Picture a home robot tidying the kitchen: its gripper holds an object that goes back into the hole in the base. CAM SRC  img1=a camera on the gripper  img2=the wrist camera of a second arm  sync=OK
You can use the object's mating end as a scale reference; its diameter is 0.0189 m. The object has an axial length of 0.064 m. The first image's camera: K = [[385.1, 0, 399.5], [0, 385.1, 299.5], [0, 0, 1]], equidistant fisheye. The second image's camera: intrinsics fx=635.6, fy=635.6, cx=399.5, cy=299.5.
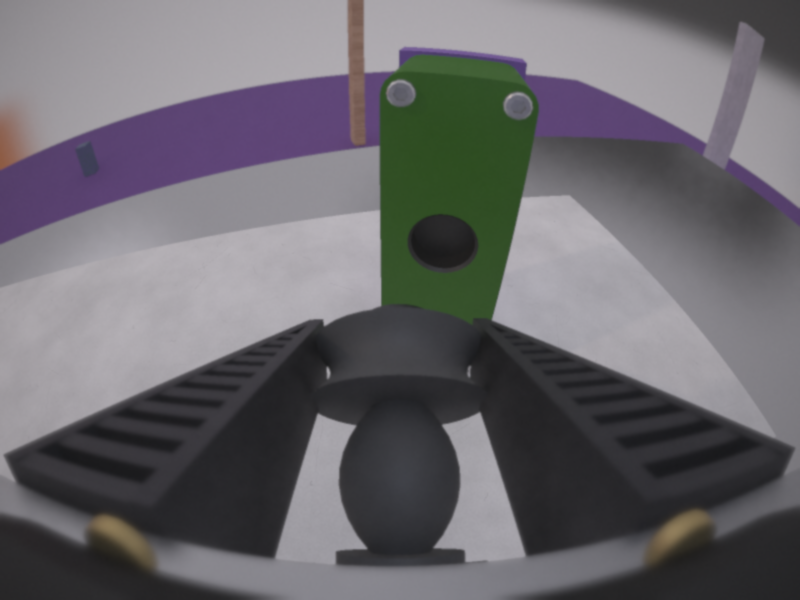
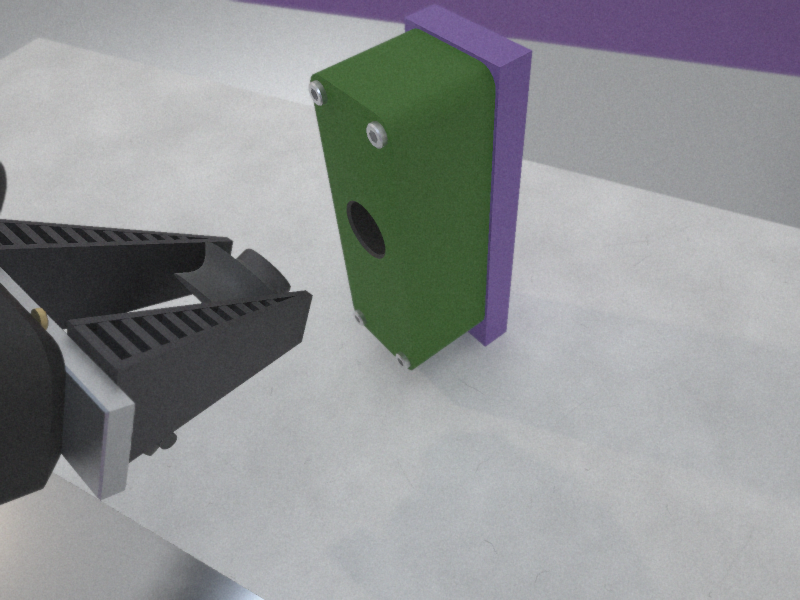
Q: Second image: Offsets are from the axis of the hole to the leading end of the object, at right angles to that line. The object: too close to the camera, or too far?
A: Too far

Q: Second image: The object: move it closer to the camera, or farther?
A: Closer

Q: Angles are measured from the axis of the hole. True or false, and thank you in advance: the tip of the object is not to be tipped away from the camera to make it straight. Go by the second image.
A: False

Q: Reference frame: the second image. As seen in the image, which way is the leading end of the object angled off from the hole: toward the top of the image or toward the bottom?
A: top

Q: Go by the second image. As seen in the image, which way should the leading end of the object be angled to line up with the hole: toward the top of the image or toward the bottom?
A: bottom

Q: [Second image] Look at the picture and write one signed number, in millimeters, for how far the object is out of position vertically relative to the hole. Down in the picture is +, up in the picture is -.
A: -5 mm

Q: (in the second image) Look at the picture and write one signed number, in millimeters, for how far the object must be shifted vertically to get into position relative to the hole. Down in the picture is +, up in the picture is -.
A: +5 mm
